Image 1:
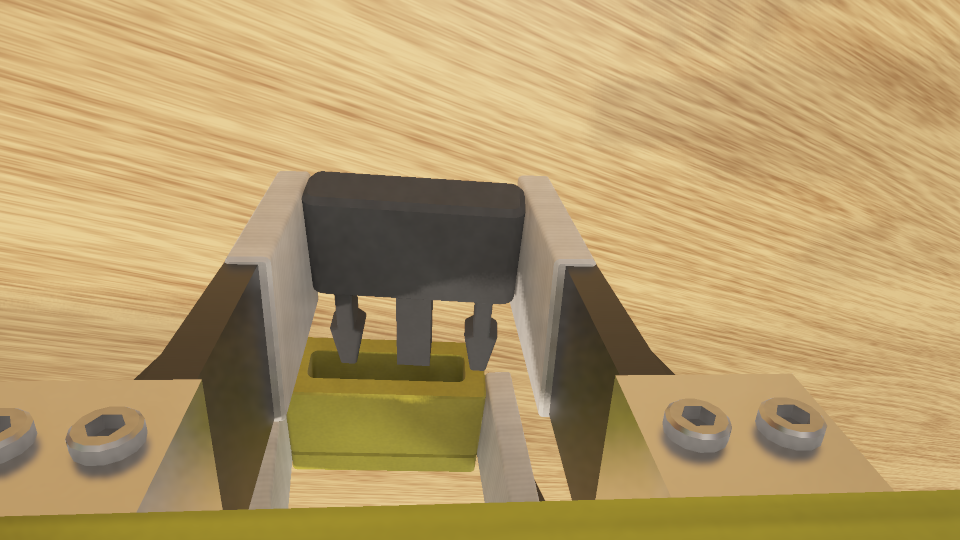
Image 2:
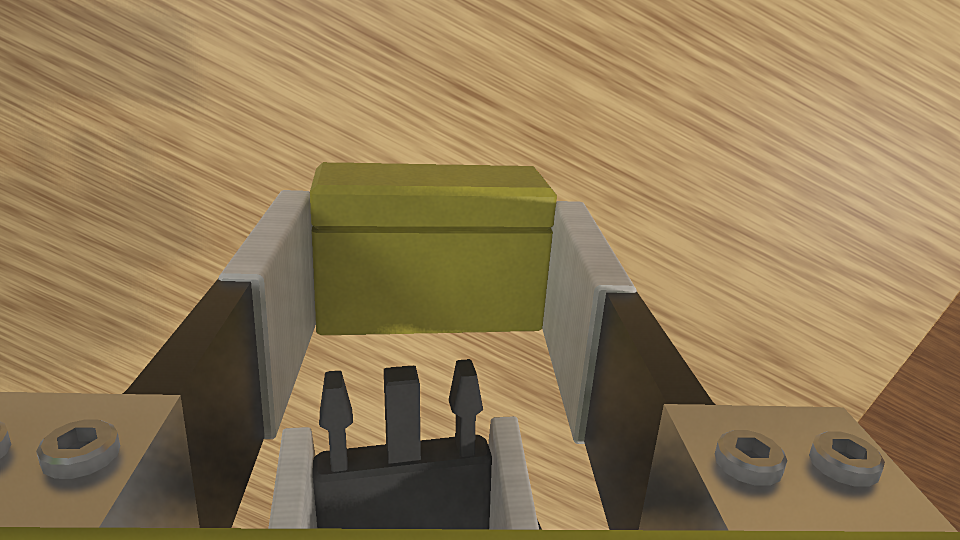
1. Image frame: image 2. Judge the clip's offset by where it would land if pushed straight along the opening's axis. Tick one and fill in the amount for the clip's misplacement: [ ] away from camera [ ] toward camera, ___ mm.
Toward camera, 6.0 mm

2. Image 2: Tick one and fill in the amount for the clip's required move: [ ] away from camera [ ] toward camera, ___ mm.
Away from camera, 6.0 mm

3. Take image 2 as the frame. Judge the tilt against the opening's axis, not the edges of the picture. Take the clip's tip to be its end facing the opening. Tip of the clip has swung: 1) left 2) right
1

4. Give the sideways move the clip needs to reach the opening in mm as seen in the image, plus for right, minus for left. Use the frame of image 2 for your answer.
+5.1 mm

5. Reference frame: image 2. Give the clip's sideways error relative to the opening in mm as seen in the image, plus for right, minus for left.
-5.1 mm

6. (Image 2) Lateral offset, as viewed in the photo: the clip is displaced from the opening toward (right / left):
Left
